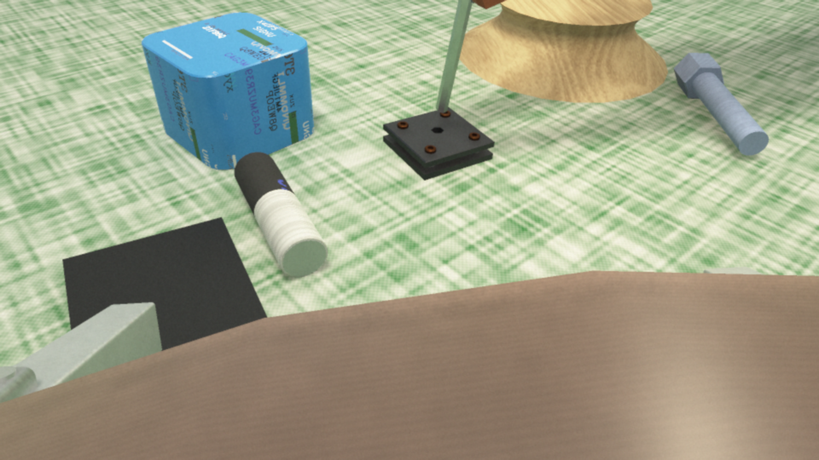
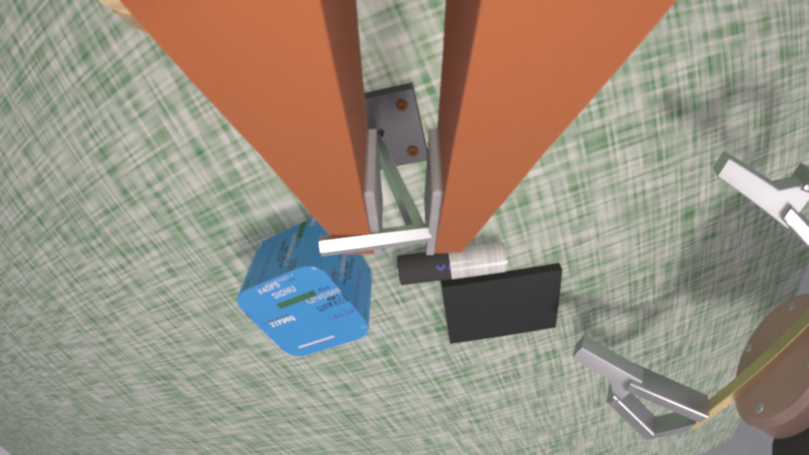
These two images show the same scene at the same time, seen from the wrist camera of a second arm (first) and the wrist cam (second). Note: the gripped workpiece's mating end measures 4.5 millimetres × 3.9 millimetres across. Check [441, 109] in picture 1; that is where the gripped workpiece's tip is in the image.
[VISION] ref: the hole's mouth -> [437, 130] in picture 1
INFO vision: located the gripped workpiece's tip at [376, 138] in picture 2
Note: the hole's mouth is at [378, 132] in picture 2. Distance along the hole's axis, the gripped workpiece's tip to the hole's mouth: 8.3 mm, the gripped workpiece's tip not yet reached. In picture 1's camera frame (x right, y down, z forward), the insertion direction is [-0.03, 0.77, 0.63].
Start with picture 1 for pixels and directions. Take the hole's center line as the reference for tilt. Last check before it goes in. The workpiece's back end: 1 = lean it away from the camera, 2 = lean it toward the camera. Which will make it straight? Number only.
1
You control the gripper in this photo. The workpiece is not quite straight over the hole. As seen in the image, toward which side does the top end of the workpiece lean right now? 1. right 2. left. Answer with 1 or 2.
1
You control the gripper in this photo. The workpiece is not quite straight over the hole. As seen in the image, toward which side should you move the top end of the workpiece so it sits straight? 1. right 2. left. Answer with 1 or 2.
2
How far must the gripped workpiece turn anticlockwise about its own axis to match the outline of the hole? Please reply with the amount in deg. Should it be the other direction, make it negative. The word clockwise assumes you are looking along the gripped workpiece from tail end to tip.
+11.8
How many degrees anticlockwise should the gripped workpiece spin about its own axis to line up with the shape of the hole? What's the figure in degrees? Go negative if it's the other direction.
+11.8
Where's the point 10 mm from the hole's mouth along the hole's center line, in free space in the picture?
[439, 106]
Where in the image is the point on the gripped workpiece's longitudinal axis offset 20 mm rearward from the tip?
[451, 63]
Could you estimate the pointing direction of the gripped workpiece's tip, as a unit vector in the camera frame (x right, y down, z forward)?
[-0.14, 0.64, 0.75]
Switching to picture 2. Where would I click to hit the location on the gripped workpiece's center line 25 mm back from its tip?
[388, 165]
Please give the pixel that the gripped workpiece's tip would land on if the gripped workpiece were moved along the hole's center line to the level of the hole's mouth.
[377, 130]
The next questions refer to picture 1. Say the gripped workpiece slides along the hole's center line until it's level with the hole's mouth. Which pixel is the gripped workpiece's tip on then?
[439, 129]
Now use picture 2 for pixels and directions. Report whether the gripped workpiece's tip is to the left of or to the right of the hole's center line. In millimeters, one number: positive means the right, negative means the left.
0
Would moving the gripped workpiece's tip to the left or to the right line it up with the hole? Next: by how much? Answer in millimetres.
0 mm
